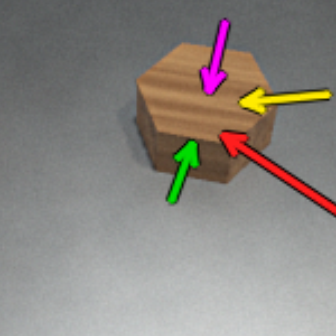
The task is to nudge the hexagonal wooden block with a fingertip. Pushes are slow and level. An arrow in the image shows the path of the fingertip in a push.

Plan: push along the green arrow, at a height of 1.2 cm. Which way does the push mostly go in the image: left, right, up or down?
up

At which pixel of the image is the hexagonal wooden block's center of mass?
(204, 112)

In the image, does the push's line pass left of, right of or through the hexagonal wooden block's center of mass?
Through it

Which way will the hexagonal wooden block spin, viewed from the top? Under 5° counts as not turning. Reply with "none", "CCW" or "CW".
none
